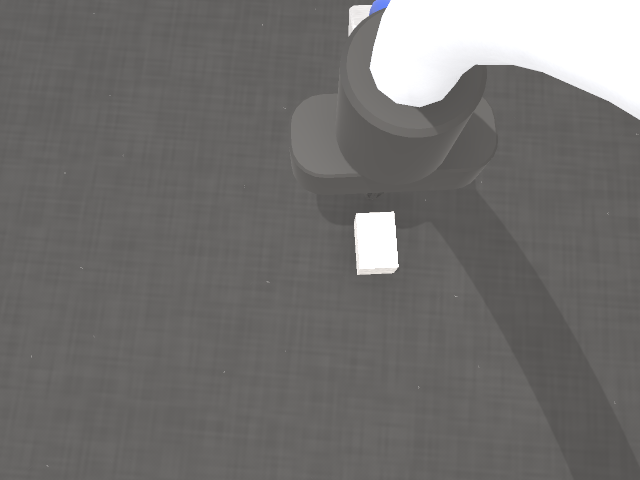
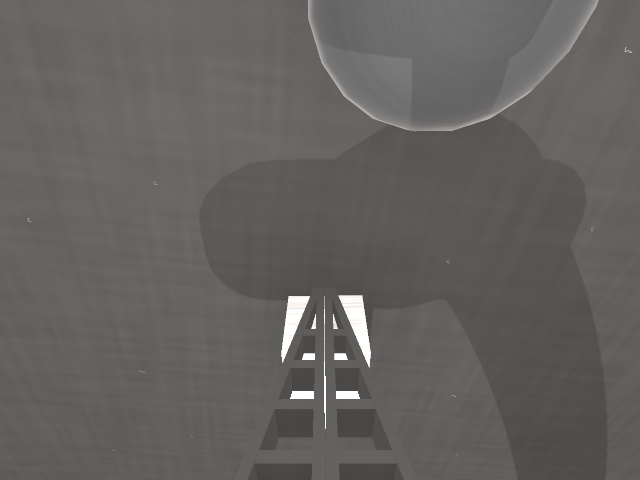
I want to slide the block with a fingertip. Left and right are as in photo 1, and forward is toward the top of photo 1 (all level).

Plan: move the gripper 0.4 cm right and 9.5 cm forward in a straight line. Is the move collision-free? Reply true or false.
false
